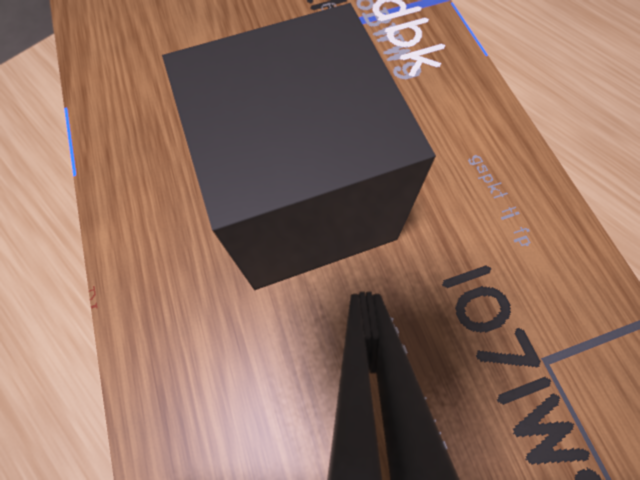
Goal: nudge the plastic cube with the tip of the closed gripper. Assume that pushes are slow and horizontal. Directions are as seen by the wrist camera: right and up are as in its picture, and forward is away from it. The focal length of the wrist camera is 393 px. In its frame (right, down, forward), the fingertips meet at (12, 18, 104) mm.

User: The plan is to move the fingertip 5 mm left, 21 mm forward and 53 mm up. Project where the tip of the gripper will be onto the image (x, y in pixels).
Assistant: (341, 131)

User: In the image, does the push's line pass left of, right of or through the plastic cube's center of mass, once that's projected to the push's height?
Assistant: Right of it

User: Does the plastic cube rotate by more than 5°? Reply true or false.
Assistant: true

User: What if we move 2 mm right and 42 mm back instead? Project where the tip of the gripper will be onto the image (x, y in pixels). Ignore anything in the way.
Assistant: (409, 355)

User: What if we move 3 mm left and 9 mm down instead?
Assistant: (352, 344)
